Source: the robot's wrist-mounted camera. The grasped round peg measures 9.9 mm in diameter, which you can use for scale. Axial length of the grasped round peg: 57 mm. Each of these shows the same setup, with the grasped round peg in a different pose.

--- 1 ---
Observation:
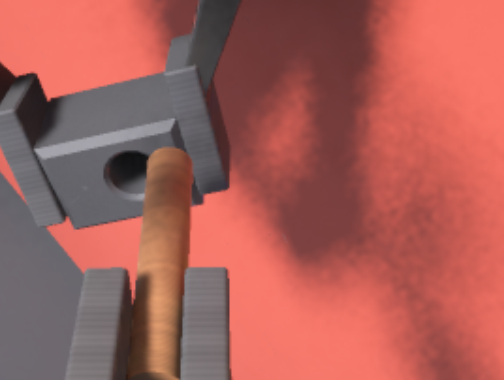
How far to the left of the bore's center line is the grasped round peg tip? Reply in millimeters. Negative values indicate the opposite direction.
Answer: -8
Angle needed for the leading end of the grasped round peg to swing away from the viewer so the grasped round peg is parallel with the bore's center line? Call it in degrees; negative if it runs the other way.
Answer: 5
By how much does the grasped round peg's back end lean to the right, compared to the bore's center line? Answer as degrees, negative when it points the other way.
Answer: 0
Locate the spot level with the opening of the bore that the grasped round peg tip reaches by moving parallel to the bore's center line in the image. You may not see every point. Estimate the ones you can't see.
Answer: [172, 139]

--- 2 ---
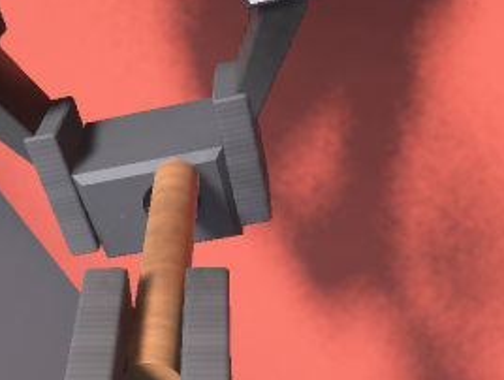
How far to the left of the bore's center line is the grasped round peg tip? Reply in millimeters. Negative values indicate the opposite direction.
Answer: 0
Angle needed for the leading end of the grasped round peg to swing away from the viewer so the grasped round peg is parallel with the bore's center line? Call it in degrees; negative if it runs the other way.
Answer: 2
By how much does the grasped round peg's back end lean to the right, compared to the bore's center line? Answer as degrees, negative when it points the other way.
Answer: -2
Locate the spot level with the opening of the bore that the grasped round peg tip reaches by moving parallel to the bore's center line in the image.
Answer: [177, 176]

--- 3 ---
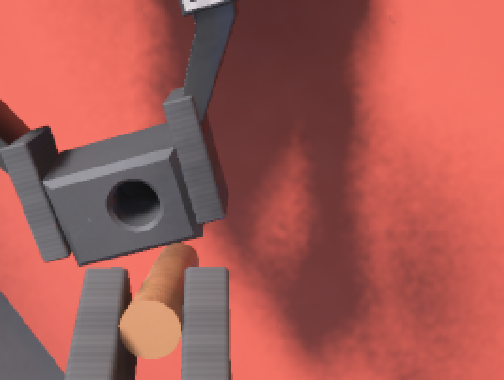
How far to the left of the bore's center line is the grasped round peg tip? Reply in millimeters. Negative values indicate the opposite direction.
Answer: -13
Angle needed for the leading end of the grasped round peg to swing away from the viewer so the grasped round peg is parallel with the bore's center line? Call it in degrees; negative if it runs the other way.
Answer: -16
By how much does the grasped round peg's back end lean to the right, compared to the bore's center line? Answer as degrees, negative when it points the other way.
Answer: -5
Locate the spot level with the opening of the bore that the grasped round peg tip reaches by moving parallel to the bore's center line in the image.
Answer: [182, 234]

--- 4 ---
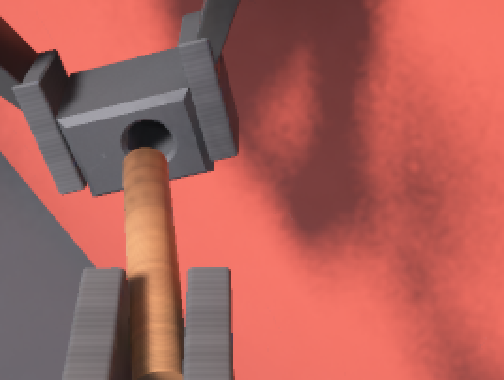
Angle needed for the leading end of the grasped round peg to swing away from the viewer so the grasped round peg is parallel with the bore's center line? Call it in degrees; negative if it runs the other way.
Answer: 4
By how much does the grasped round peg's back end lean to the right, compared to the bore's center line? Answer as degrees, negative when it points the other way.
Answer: 7
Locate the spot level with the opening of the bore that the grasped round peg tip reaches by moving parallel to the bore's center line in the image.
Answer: [153, 102]

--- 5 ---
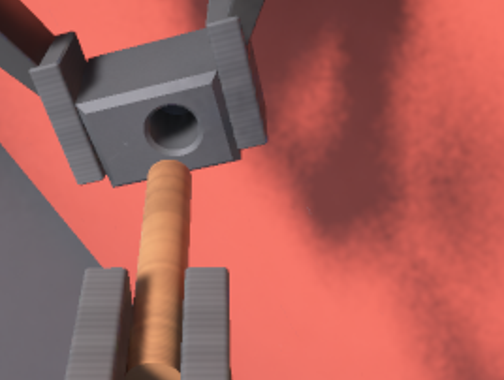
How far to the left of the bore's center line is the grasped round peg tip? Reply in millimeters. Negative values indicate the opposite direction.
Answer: 0
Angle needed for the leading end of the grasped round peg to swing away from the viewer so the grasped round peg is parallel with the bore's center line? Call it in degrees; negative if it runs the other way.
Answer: 0
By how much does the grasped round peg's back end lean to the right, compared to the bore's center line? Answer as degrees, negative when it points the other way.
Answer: 0
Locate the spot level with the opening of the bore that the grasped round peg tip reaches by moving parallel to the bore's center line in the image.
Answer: [173, 130]

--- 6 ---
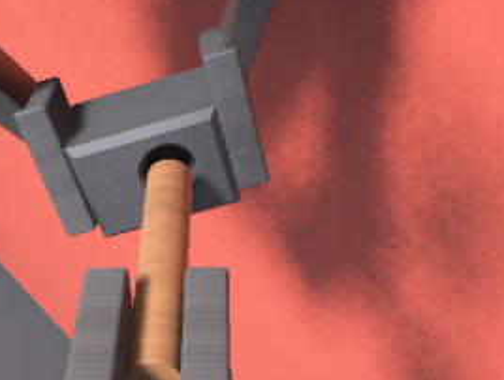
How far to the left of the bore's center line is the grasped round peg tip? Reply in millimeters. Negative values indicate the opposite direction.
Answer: 0
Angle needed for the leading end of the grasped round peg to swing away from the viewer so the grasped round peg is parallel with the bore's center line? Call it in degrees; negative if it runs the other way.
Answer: 6
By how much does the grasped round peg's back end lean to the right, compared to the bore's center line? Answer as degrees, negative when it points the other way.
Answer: -5
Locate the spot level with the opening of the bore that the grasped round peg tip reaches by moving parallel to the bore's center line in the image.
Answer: [169, 170]

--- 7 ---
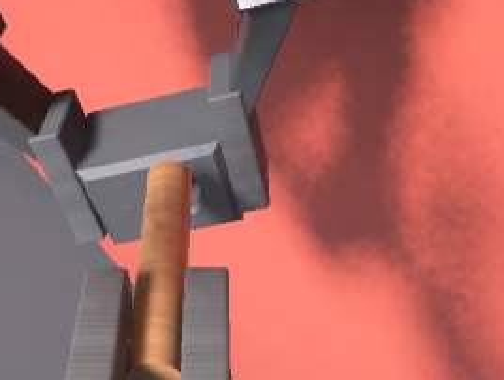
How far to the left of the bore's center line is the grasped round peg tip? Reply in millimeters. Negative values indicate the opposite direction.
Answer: 1
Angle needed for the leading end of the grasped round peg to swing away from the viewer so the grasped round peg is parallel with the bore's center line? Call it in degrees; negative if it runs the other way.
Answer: -4
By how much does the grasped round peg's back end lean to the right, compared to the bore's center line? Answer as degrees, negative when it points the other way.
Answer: -1
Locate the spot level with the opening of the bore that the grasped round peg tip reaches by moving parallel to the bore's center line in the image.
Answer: [171, 159]

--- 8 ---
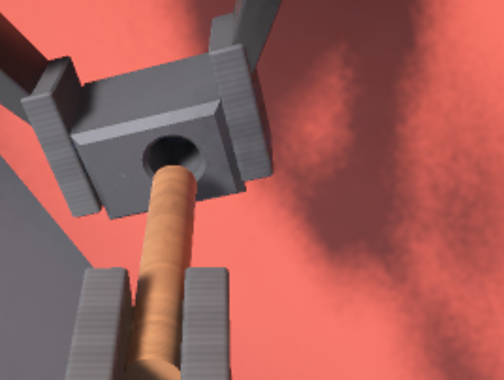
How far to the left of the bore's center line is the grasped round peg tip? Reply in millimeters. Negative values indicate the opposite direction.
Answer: 0
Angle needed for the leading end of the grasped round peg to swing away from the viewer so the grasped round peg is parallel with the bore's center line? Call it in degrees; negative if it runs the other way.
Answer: -2
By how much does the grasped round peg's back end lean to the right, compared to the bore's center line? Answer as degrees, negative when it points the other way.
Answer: -1
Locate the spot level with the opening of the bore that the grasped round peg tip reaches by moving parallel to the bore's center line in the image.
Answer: [175, 168]
